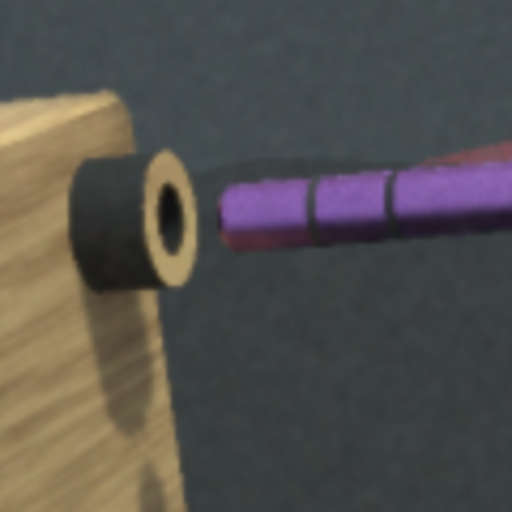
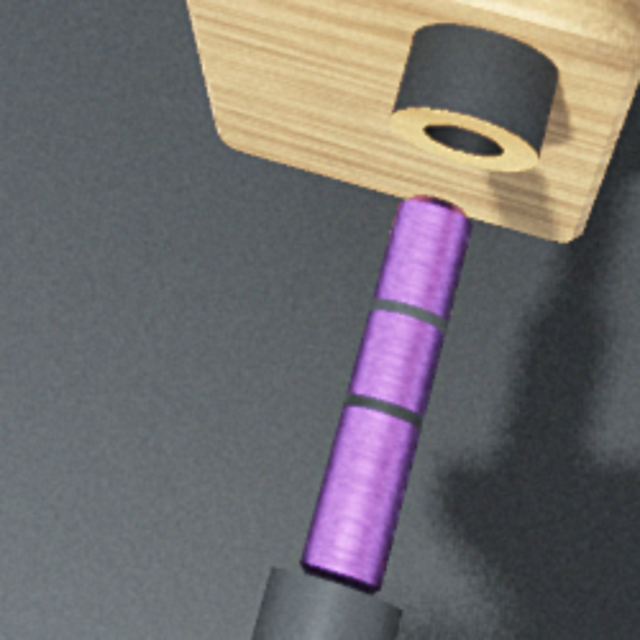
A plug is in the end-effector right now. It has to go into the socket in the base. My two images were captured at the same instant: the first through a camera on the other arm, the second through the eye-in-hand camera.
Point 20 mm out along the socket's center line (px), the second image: (400, 380)

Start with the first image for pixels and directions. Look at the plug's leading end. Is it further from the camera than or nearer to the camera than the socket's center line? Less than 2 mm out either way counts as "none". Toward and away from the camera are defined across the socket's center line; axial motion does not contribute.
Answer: none
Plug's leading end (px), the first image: (225, 220)
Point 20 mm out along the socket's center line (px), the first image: (373, 202)
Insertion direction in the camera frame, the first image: [-0.95, 0.10, 0.31]
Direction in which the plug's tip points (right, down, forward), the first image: [-0.95, 0.10, 0.31]
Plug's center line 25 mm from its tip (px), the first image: (484, 198)
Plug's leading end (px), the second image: (438, 205)
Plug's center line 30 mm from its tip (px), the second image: (336, 589)
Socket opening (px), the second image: (463, 140)
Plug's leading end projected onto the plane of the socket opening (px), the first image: (168, 224)
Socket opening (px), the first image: (170, 219)
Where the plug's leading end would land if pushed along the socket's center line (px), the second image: (455, 139)

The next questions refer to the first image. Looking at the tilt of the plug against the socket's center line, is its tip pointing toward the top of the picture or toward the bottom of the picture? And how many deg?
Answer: 0 degrees
